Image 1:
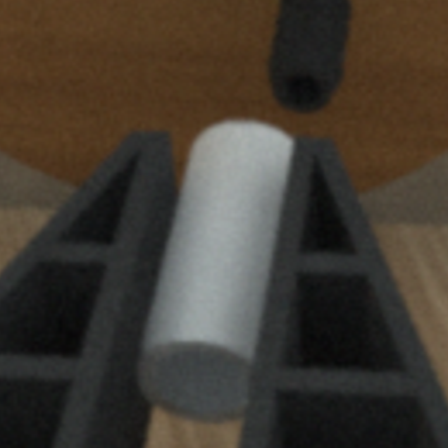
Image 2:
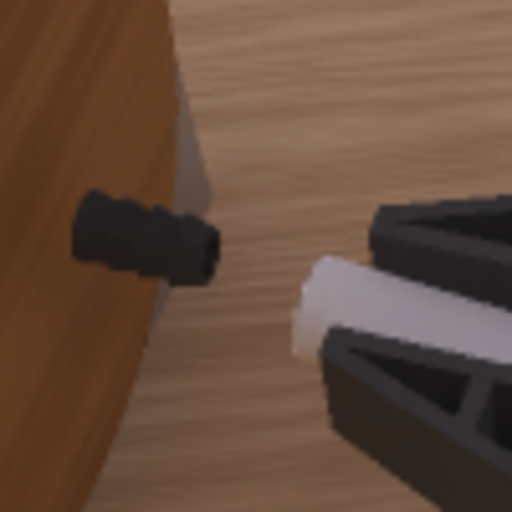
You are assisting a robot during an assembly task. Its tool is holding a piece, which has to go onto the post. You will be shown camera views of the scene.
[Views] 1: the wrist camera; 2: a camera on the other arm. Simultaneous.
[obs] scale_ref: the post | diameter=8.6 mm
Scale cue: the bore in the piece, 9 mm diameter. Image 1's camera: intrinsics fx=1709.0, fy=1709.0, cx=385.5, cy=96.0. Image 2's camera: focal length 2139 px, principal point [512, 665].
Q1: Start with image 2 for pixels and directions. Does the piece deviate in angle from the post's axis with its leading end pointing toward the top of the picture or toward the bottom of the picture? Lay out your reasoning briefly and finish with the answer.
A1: Leading end at [310, 306]
10 mm back along its center line: [394, 333]
If it were straight, that would be at [394, 328]
The difference has a component of 4.5 px toward the bottom of the picture
At about 9.08 px/mm, that's 4.5 / 9.08 = 0.5 mm
Its back end leans asin(0.5 / 10) = 3° that way, so its leading end points toward the top of the picture
Answer: Up
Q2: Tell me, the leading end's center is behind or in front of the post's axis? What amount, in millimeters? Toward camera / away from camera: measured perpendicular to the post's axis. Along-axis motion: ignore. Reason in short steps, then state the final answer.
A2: Image 2: leading end at [310, 306], post at [210, 257]
Image 1: leading end at [249, 161], post at [301, 90]
Let g be the gap along the axis, d the offset away from image 2's camera, and s the offset downward in image 2
s ≈ 2.6 mm
In image 2 it looks 12.0 mm out along the axis: 0.95 g + 0.32 d = 12.0
In image 1 it looks -4.2 mm across the axis (right is positive): 0.65 d - 0.76 s = -4.2
Solving: g = 13.8 mm, d = -3.4 mm
Answer: In front, 3.4 mm
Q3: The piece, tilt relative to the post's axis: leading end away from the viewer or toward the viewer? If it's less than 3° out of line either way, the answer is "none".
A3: none
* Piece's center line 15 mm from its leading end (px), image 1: [225, 270]
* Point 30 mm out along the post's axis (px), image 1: [269, 287]
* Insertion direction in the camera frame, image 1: [0.07, -0.64, 0.77]
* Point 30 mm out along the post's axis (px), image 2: [459, 321]
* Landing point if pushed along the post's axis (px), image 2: [195, 277]
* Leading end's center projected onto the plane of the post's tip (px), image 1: [265, 77]
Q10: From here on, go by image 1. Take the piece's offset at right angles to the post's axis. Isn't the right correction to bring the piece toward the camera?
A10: No
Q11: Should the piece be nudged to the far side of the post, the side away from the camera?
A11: Yes
